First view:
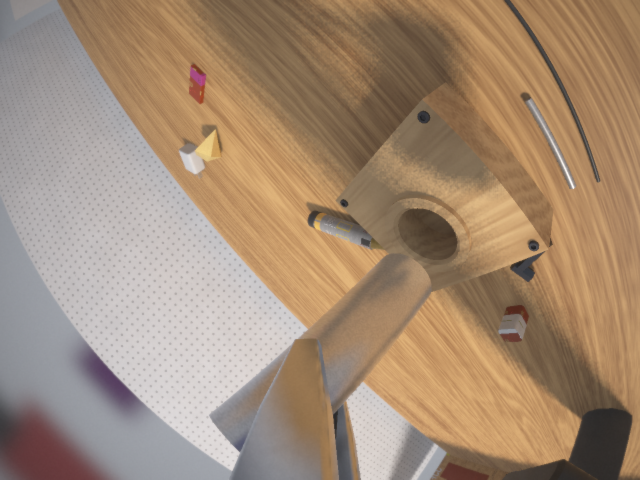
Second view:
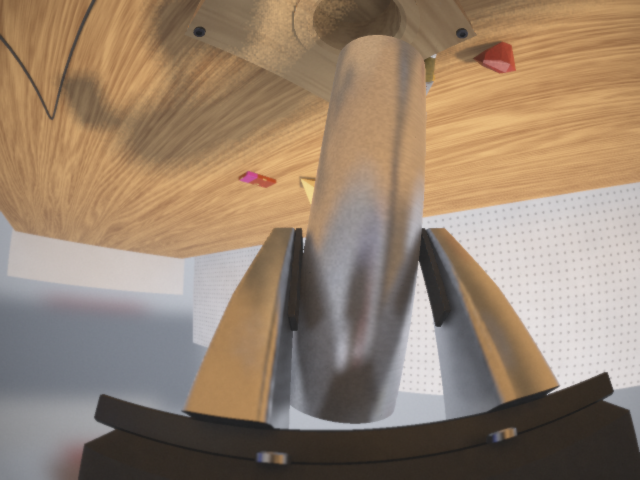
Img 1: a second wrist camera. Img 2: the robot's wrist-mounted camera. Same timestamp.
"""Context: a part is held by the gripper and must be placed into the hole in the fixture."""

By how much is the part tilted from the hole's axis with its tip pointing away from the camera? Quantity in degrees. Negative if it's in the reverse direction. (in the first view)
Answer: 7.5

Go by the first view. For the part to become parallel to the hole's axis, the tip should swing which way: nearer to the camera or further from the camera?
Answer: nearer

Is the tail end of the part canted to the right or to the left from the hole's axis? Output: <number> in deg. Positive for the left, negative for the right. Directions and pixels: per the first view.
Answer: 5.2

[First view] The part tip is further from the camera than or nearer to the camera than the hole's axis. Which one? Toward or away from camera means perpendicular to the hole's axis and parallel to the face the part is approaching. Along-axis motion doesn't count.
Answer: further

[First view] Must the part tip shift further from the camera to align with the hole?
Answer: no
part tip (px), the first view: [404, 279]
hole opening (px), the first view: [425, 237]
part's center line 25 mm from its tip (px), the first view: [377, 310]
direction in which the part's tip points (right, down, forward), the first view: [0.66, -0.49, 0.57]
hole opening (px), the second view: [357, 24]
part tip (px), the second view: [381, 67]
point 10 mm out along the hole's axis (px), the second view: [359, 39]
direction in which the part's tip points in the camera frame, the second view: [0.15, -0.97, 0.17]
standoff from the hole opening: 26.0 mm
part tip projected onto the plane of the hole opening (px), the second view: [374, 25]
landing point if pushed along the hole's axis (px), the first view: [425, 246]

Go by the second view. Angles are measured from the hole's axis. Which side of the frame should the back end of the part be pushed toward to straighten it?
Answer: Right
